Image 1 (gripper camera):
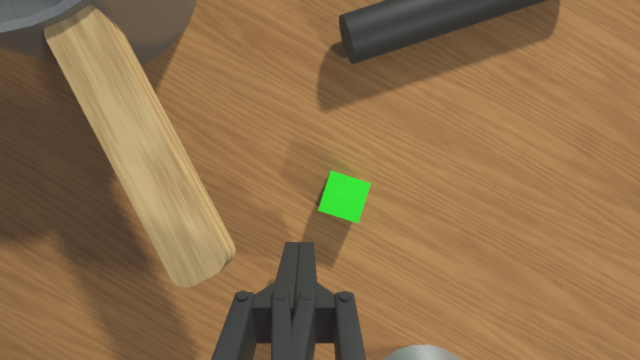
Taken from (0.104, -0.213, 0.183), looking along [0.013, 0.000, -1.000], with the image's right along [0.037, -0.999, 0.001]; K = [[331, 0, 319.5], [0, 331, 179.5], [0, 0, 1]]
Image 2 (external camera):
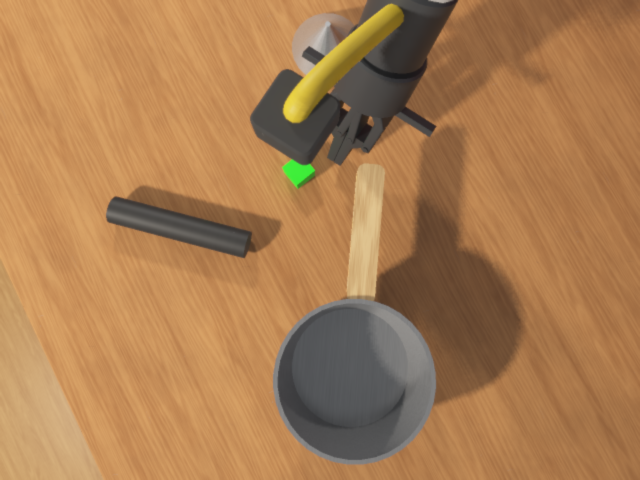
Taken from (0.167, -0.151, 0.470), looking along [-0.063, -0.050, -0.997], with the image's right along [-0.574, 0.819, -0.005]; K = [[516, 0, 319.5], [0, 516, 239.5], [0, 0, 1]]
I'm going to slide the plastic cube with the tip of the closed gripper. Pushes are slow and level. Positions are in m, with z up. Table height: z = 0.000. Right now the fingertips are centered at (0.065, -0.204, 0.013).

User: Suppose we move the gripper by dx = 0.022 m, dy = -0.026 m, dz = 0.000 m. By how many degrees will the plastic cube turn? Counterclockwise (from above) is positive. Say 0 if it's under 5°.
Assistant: 18

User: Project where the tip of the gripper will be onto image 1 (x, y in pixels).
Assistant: (352, 217)

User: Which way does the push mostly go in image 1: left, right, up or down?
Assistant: right

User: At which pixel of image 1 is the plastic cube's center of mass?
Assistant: (343, 196)

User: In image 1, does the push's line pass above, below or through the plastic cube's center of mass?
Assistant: Below it

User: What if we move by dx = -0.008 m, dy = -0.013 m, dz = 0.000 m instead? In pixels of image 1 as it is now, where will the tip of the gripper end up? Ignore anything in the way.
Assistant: (324, 275)

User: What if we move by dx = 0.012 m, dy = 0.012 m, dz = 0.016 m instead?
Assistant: (272, 238)

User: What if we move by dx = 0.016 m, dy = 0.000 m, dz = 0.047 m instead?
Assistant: (294, 243)
